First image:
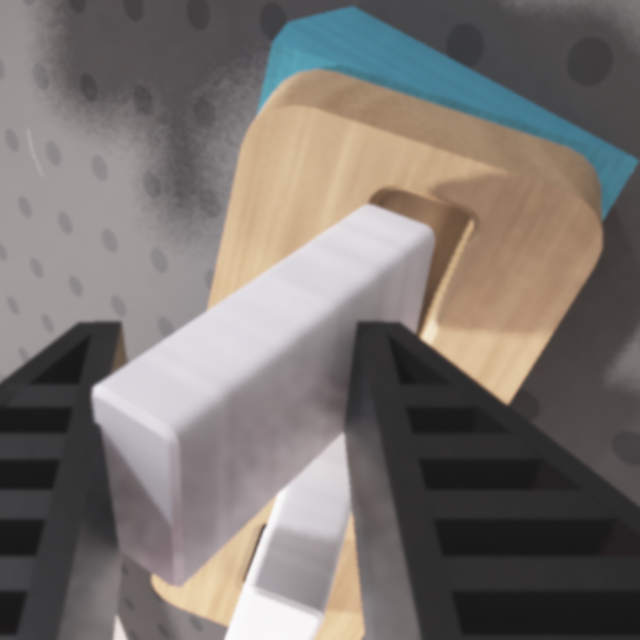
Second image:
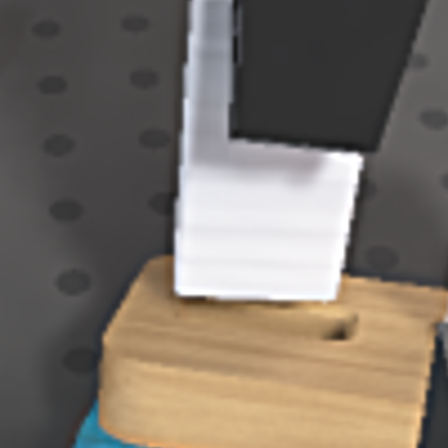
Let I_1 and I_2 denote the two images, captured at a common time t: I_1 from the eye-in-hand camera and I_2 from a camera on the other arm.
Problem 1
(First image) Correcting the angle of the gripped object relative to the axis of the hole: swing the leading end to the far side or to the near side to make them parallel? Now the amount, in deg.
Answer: 0°
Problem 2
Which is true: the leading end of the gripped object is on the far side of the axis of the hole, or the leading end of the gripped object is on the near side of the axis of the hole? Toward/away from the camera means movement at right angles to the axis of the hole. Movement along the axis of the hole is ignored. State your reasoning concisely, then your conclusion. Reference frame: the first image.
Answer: The first image: leading end at [387, 291], hole at [399, 281]
The second image: leading end at [254, 276], hole at [262, 312]
Let g be the gap along the axis, d the offset away from the first image's camera, and s the offset to the right in the first image
s ≈ -1.0 mm
In the first image it looks 1.4 mm out along the axis: 0.57 g + 0.82 d + 0.01 s = 1.4
In the second image it looks 4.1 mm out along the axis: 0.94 g + 0.01 d + 0.34 s = 4.1
Solving: g = 4.7 mm, d = -1.6 mm
=> near side
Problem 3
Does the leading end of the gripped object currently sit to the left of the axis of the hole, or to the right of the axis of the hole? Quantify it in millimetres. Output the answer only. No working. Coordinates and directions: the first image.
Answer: 1.0 mm left
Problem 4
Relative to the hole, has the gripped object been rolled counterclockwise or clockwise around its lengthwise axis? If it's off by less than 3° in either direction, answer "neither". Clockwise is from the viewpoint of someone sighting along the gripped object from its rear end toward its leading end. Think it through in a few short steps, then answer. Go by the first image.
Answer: Across its leading end, its midline runs from [357, 278] to [418, 305]
Matched to the hole, that would run from [358, 273] to [416, 310]
So it's rolled about 11° counterclockwise
=> counterclockwise
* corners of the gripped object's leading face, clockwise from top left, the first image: [367, 205], [433, 230], [405, 369], [348, 342]
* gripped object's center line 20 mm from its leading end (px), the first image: [280, 379]
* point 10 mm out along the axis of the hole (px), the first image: [384, 332]
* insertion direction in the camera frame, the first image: [0.30, -0.65, 0.70]
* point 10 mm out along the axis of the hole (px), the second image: [272, 233]
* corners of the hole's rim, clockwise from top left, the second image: [184, 286], [349, 309], [345, 339], [170, 314]
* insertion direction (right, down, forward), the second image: [-0.09, 0.89, 0.44]
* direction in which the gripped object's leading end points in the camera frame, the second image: [-0.05, 0.67, 0.74]
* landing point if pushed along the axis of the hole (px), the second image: [249, 313]
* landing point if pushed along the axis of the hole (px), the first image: [394, 268]
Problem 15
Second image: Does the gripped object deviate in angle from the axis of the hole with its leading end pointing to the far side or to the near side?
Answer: far side
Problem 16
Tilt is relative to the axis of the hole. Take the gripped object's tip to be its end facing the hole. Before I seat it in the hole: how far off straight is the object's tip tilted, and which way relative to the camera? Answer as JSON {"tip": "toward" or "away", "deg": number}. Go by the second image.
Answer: {"tip": "away", "deg": 22}
